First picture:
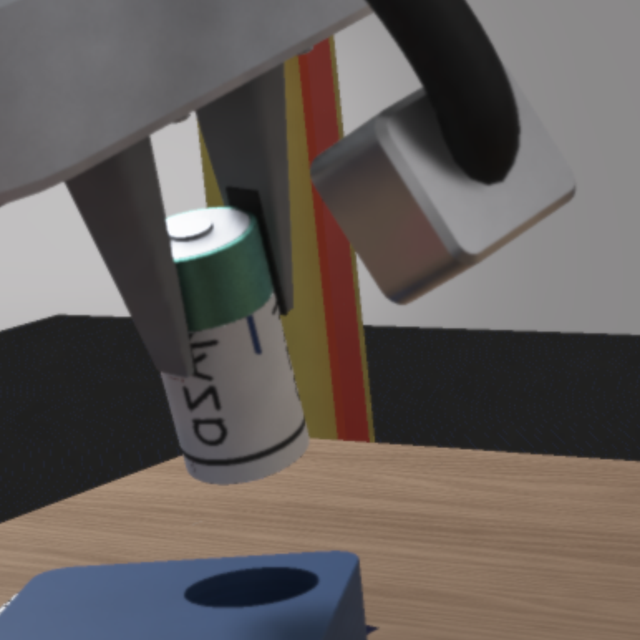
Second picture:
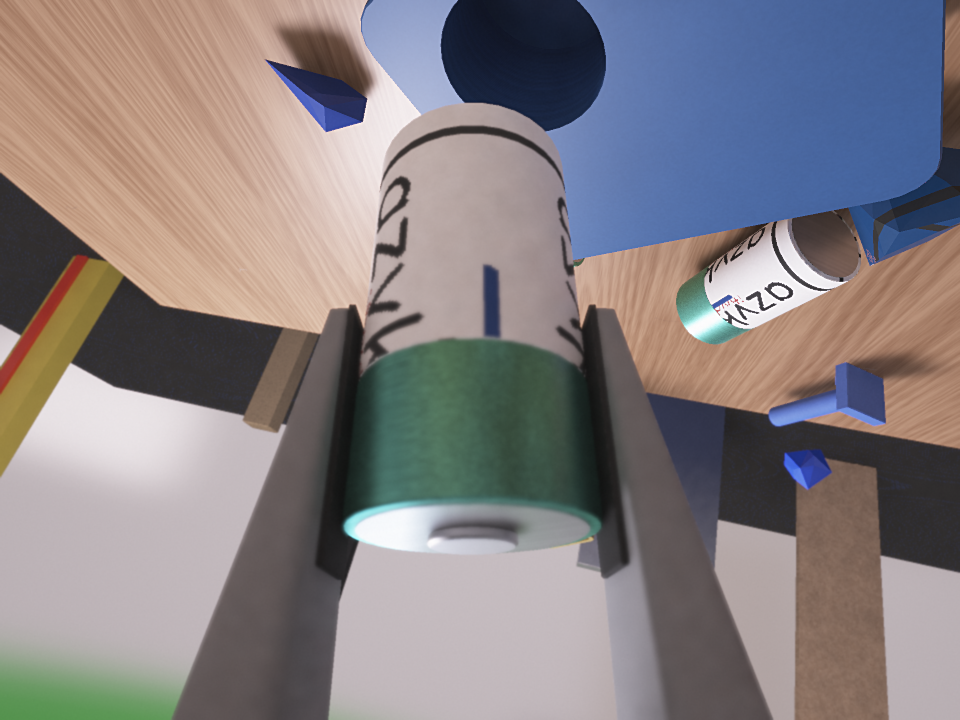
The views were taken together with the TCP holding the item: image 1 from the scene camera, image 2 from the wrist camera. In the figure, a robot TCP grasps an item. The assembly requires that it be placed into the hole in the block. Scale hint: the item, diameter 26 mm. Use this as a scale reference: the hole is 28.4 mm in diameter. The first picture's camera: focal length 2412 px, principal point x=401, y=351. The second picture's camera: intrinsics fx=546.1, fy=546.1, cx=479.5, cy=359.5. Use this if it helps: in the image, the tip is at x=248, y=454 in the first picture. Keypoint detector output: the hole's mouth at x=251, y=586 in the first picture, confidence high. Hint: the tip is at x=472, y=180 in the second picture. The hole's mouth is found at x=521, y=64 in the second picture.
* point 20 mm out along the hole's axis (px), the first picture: x=241, y=494
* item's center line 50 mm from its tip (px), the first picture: x=191, y=233
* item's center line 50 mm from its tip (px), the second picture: x=473, y=533
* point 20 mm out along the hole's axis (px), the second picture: x=494, y=150
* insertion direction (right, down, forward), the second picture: [0.24, -0.88, 0.40]
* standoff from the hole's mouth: 28.4 mm
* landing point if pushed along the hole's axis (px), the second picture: x=514, y=52
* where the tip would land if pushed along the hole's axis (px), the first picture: x=262, y=586
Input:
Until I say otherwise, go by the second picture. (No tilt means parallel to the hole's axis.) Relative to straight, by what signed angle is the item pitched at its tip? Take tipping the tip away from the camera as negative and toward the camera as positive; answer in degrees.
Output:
-8°
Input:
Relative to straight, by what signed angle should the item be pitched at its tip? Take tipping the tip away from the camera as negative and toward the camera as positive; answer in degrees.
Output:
+8°
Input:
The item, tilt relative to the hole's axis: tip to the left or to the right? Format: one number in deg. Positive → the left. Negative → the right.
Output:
13
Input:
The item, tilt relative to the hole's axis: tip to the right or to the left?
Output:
left
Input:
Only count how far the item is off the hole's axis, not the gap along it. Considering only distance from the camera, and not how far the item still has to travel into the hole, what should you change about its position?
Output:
Move it farther from the camera
